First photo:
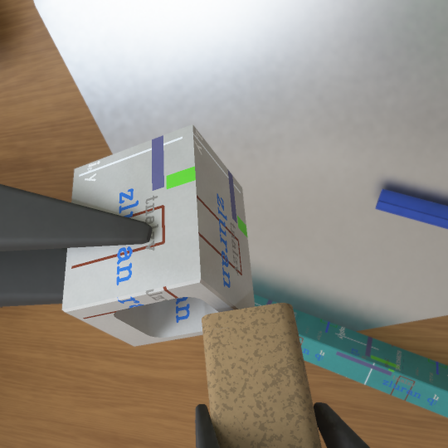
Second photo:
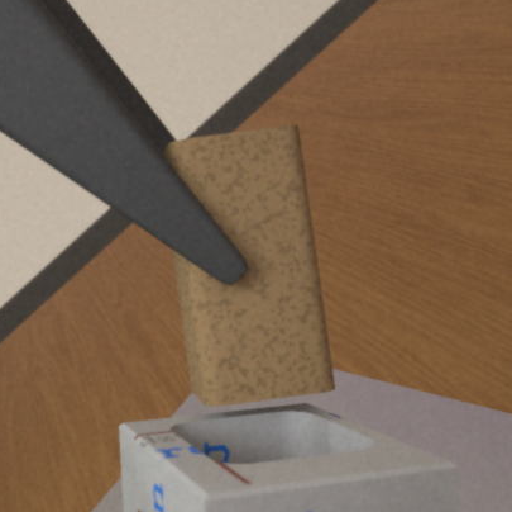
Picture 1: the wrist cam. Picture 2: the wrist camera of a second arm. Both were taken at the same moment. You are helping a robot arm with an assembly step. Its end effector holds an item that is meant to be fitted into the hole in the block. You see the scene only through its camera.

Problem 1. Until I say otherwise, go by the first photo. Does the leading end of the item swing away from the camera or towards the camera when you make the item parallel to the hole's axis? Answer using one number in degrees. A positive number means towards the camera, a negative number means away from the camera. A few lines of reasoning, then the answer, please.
If it were straight, the item would be seen about 71° from end-on
It's seen about 67° from end-on
Its back end leans 71 - 67 = 4° towards the camera, so its leading end points away from the camera
=> 4

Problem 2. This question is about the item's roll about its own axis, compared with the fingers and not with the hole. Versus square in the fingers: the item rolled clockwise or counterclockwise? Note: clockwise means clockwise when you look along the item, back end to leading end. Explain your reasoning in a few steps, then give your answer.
Across its leading end, its midline runs from [208, 332] to [295, 319]
Square in the fingers, that would run from [207, 326] to [294, 326]
So it's rolled about 19° counterclockwise
=> Counterclockwise

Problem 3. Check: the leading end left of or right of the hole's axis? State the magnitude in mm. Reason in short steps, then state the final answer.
Leading end at [251, 326], hole at [172, 319]
Gap along the axis ≈ 2.8 mm
Pushed straight in, it lands at [250, 315]
Its miss has a component of 77.1 px right
Scale that way ≈ 3.92 px/mm
Offset = 77.1 / 3.92 = 19.7 mm
=> Right, 19.7 mm

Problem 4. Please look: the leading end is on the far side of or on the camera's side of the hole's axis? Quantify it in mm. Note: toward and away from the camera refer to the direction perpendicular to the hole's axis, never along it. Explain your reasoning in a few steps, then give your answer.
The first photo: leading end at [251, 326], hole at [172, 319]
The second photo: leading end at [258, 389], hole at [267, 434]
Let g be the gap along the axis, d the offset away from the first photo's camera, and s the offset to the right in the first photo
s ≈ 19.7 mm
In the first photo it looks 2.0 mm out along the axis: 0.94 g + 0.34 d - 0.03 s = 2.0
In the second photo it looks -1.0 mm across the axis (right is positive): 1.0 d - 0.03 s = -1.0
Solving: g = 2.9 mm, d = -0.4 mm
=> Camera's side, 0.4 mm

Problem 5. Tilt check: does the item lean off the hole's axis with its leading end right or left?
Left

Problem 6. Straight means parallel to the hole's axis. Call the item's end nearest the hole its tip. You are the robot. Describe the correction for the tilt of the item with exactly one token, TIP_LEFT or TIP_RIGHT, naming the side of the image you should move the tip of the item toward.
TIP_RIGHT

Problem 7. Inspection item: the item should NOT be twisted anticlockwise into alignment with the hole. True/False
False
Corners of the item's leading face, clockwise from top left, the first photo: [198, 315], [291, 301], [299, 336], [217, 347]
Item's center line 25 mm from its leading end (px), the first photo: [266, 430]
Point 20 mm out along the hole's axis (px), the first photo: [174, 398]
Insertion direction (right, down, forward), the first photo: [0.02, -0.87, 0.50]
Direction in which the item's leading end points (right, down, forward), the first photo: [-0.01, -0.82, 0.58]
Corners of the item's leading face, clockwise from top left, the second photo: [189, 388], [304, 373], [340, 390], [206, 407]
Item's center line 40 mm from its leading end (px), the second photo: [227, 163]
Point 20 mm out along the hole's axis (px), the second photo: [260, 302]
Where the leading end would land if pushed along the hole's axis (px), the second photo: [259, 405]
